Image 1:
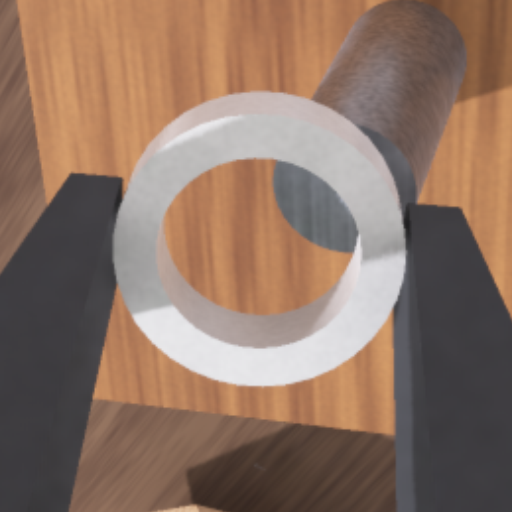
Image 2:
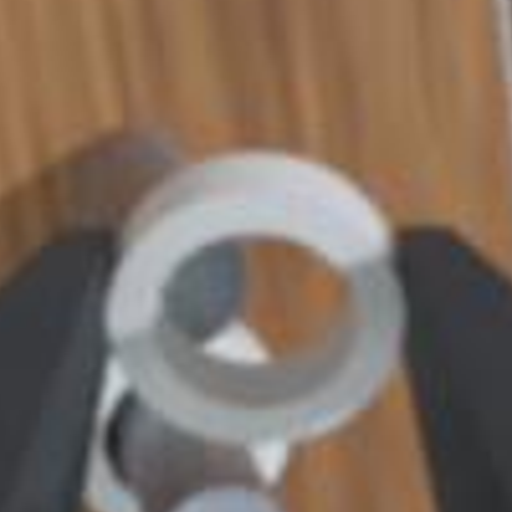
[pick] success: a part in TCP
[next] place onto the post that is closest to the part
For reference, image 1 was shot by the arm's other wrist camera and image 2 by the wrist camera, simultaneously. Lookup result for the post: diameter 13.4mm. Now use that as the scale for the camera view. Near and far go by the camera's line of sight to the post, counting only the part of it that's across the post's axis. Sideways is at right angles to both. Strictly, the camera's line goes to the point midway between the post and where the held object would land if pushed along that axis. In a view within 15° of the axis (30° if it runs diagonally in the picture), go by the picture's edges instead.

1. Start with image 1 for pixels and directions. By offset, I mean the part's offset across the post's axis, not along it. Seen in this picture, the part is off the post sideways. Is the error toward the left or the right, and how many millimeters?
Toward the left, 5.2 mm
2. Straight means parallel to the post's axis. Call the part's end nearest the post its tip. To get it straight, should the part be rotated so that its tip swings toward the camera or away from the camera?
Toward the camera
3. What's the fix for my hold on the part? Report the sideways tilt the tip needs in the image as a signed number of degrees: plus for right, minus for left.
8.5°
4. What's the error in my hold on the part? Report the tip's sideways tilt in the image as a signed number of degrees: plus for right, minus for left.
-8.5°
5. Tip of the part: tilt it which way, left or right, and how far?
8.5° to the right
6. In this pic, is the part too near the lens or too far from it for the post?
Too far
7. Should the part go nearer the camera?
Yes
